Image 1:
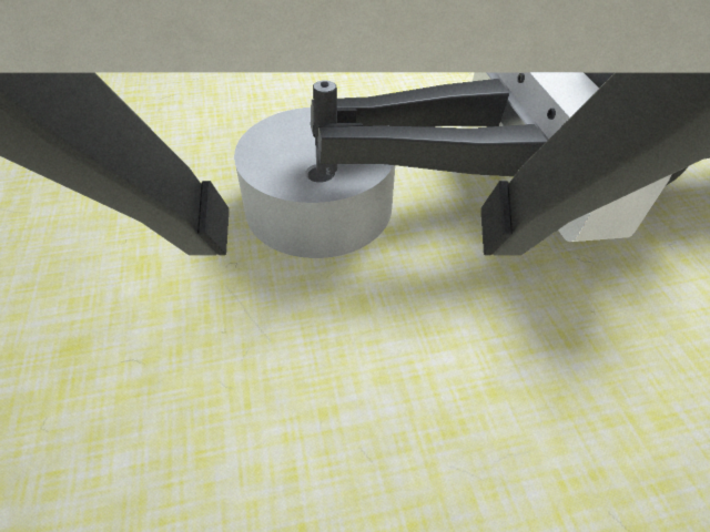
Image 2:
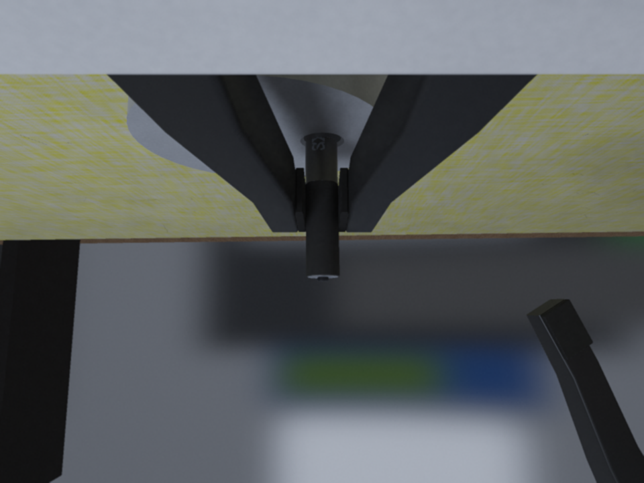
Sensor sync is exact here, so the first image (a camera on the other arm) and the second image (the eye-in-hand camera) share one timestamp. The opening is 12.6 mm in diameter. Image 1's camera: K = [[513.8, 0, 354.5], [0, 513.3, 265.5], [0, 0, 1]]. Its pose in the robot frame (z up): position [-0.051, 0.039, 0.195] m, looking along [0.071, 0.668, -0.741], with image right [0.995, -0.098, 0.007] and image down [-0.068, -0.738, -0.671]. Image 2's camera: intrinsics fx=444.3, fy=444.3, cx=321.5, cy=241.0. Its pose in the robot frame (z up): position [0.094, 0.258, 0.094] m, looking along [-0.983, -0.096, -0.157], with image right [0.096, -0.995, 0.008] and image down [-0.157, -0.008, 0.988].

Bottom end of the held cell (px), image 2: (321, 142)
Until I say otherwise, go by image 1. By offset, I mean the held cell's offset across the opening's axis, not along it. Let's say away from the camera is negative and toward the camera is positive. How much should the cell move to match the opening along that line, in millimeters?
+0.8 mm
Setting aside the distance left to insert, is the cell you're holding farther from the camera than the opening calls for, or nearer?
Farther
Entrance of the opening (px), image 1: (320, 172)
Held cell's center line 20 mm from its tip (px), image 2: (321, 201)
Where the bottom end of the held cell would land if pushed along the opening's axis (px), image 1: (327, 171)
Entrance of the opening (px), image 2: (322, 141)
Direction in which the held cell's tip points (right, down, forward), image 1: [-0.02, 0.67, 0.74]
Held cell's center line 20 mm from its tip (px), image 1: (326, 133)
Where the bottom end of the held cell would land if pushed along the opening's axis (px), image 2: (321, 137)
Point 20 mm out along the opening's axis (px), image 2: (322, 199)
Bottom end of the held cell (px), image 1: (327, 168)
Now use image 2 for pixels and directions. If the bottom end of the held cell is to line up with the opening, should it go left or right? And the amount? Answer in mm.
Right, 0.3 mm
